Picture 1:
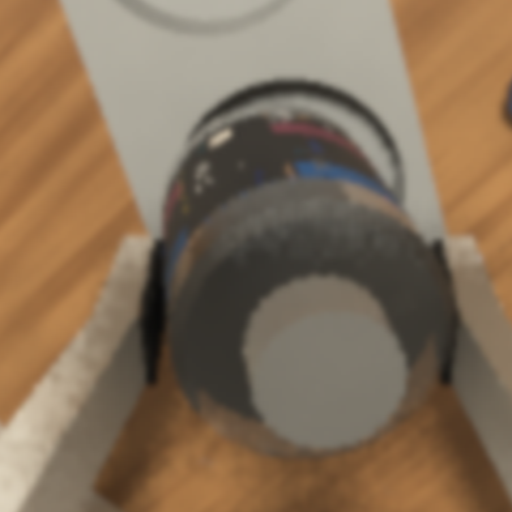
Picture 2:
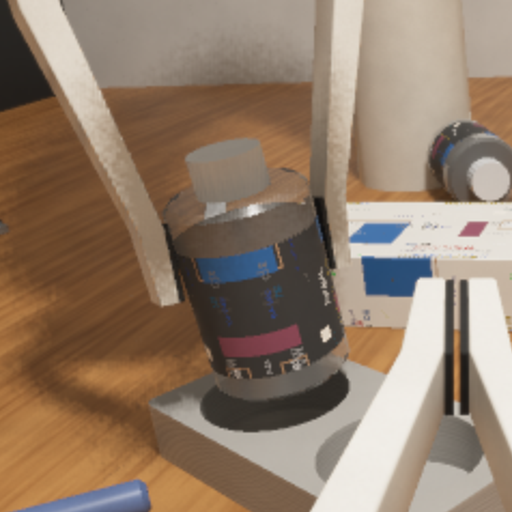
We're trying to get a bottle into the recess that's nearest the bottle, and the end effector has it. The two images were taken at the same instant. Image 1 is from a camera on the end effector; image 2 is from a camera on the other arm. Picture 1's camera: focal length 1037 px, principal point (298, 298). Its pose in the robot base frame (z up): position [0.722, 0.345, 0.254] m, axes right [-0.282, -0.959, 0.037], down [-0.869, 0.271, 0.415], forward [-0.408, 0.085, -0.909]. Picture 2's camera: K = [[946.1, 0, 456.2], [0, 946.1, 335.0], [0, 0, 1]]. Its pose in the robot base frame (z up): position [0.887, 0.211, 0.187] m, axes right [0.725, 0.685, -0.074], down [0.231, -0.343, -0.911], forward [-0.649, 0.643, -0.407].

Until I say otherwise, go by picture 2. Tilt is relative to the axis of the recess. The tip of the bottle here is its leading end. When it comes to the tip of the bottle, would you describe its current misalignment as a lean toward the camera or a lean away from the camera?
Away

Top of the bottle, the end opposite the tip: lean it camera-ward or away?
Away

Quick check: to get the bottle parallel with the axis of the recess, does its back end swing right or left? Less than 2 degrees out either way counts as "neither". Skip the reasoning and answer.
right
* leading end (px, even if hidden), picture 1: (269, 207)
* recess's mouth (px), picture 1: (290, 193)
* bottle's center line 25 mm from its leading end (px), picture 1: (286, 254)
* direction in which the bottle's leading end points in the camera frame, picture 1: [-0.14, -0.41, 0.90]
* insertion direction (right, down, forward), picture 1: [-0.04, -0.41, 0.91]
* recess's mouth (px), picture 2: (275, 394)
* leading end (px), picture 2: (284, 368)
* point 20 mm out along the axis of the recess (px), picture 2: (265, 337)
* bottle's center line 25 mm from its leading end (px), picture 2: (264, 297)
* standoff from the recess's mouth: 7.9 mm
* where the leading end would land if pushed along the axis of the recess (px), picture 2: (288, 390)
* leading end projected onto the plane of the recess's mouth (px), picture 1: (269, 194)
